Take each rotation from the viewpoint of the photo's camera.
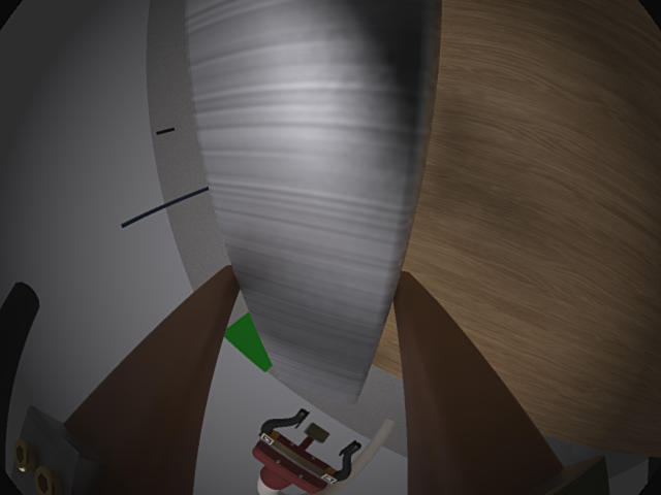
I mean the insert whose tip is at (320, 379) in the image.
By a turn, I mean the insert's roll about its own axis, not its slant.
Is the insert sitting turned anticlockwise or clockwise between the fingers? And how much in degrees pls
17° clockwise

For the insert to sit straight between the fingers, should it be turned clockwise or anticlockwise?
Anticlockwise
